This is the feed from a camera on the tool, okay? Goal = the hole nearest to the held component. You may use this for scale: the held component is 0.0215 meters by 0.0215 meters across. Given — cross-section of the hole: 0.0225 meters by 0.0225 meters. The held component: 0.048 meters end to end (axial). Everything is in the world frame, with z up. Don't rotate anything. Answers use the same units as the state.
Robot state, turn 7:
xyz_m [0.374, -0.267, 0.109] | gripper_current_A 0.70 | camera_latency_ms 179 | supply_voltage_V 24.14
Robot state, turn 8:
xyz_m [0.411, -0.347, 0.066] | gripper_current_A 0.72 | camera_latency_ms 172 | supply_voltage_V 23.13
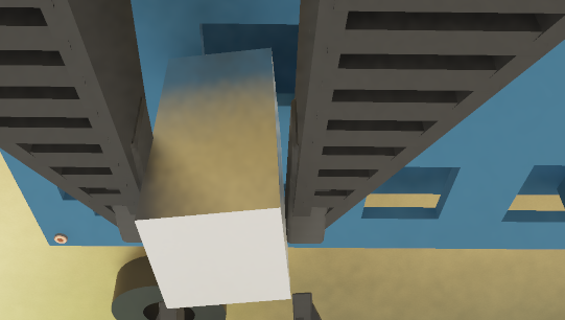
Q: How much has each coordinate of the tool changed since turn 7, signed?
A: [0.037, -0.080, -0.043]

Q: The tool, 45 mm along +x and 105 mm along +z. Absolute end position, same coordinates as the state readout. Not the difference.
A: [0.456, -0.347, 0.171]
